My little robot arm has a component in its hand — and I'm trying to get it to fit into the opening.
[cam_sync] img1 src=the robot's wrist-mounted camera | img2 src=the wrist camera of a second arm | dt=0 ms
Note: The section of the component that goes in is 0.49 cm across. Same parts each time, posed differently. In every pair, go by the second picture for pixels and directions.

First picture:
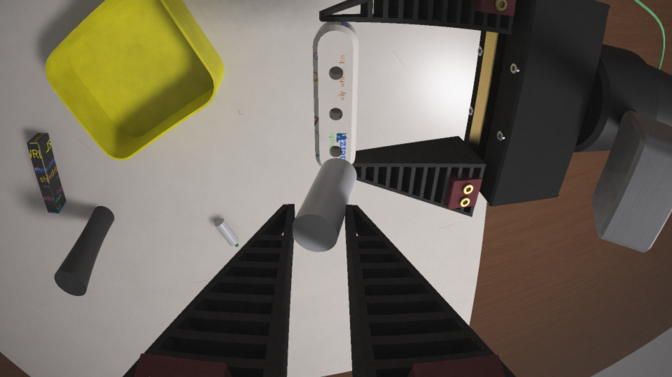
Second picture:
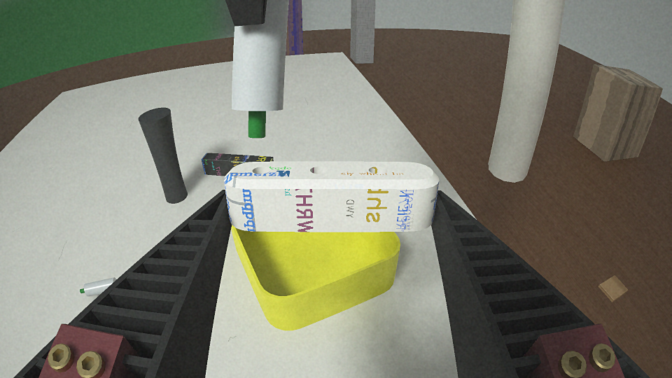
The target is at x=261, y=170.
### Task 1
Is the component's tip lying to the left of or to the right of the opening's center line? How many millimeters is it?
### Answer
0.6 mm left
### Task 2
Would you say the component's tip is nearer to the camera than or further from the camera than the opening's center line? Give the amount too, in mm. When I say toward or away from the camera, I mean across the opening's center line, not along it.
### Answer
2.9 mm nearer
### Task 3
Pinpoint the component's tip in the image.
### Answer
x=256, y=137

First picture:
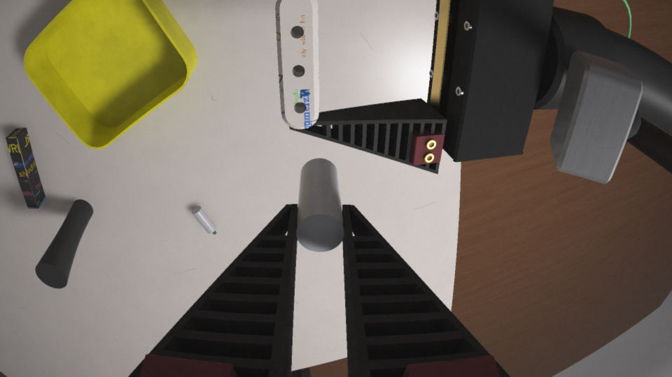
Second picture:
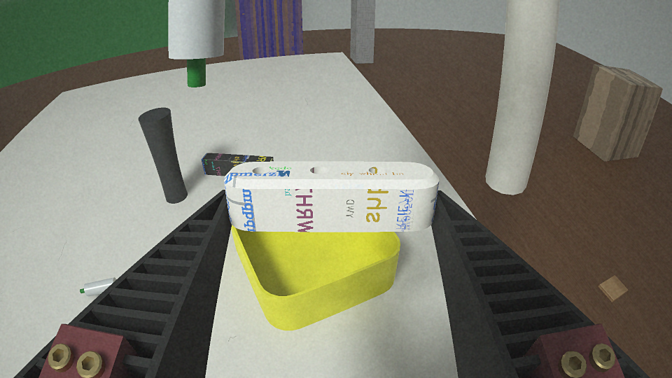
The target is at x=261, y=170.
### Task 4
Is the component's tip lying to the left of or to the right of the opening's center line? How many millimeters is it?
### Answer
15.8 mm left
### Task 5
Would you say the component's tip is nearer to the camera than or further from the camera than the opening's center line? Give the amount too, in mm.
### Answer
4.1 mm nearer
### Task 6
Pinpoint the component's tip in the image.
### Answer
x=196, y=85
